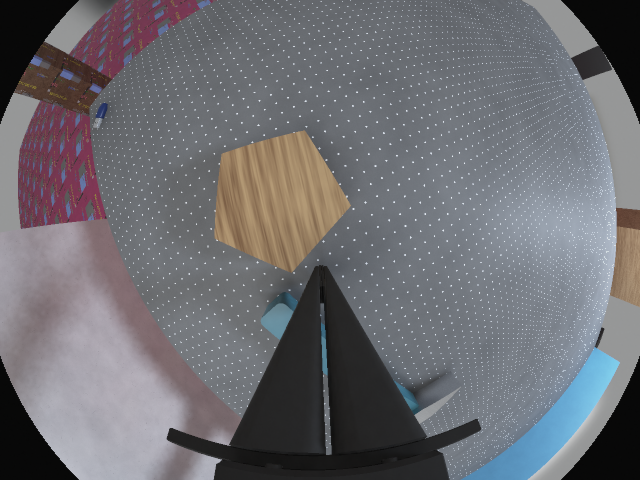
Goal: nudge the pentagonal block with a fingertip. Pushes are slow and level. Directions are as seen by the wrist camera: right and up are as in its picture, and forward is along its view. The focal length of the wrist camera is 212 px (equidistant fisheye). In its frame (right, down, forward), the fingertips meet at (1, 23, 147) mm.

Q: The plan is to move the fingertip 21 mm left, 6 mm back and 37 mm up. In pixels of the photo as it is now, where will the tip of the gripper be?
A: (289, 219)

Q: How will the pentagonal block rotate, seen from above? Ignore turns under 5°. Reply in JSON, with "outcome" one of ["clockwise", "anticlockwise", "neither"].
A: {"outcome": "neither"}
